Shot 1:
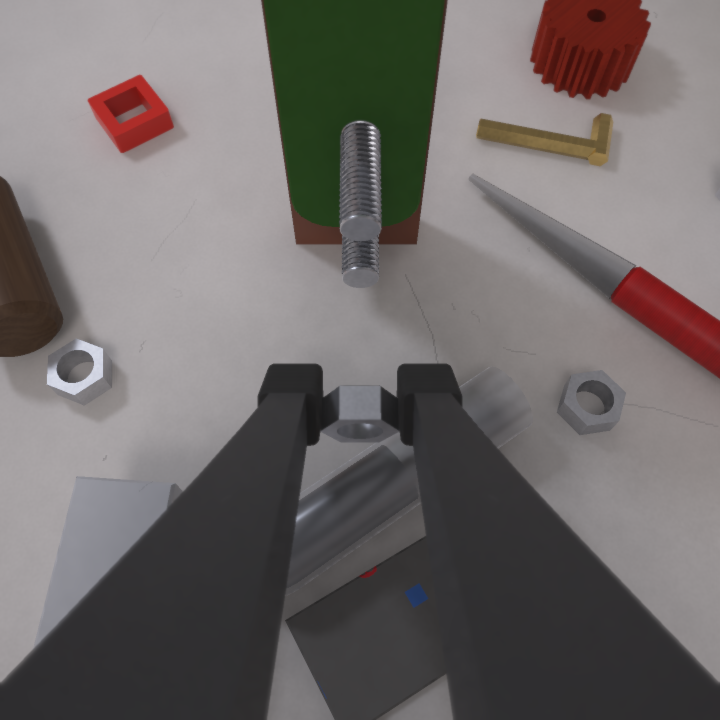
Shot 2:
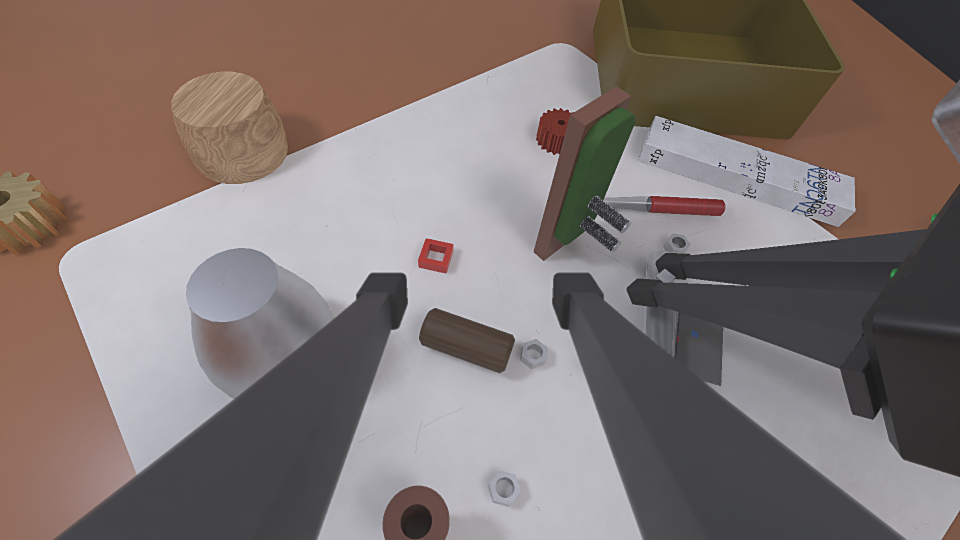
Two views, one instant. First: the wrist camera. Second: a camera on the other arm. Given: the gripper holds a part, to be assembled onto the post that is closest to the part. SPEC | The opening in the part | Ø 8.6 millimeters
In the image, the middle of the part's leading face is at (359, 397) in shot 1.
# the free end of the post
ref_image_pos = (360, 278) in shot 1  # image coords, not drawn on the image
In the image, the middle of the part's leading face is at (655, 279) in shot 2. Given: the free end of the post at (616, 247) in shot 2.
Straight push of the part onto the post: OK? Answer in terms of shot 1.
Yes. It's lined up and straight, so slide it straight on.
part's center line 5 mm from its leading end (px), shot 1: (360, 422)
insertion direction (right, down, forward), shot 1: [0.00, -0.90, 0.43]
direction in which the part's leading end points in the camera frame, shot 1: [0.00, -0.90, 0.43]
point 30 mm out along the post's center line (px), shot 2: (661, 283)
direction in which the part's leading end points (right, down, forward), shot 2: [-0.67, -0.64, 0.37]
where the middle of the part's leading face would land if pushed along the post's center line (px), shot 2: (616, 247)
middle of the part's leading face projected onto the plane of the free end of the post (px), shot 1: (359, 278)
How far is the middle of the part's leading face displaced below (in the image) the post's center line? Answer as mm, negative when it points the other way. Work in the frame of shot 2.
+0.1
